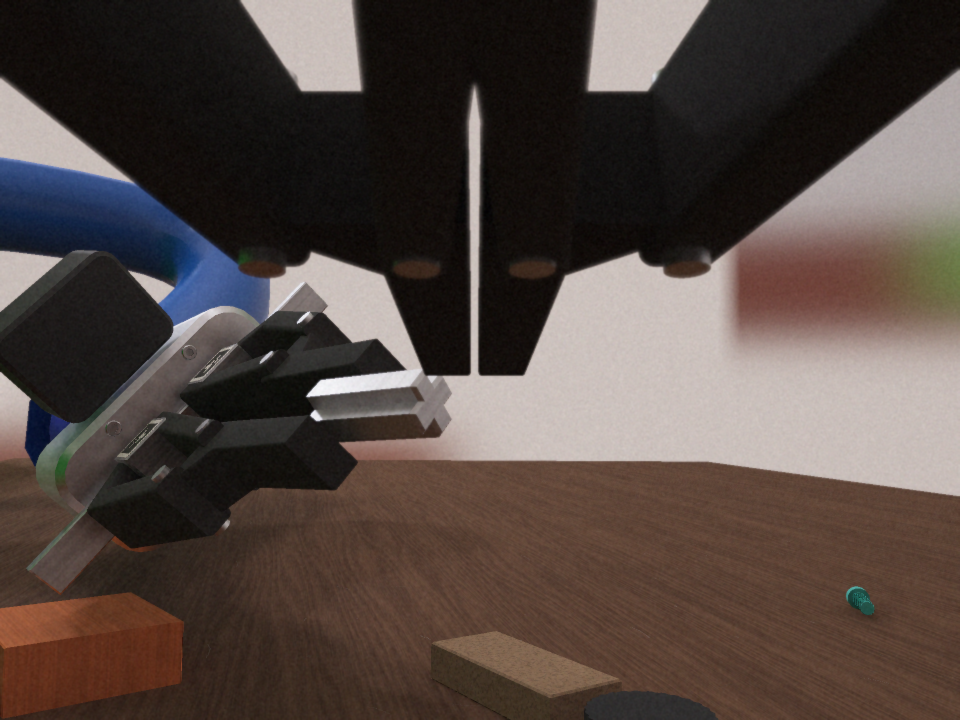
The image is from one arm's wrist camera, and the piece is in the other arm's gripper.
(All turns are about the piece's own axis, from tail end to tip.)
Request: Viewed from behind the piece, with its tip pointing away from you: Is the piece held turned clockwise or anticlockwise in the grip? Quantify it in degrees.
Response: 8° anticlockwise
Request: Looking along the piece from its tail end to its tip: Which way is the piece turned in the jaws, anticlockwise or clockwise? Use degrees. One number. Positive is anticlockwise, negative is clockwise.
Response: 8
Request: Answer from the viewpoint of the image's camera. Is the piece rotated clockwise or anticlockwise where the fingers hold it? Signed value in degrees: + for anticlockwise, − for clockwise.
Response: -8
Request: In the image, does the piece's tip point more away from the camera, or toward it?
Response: Toward
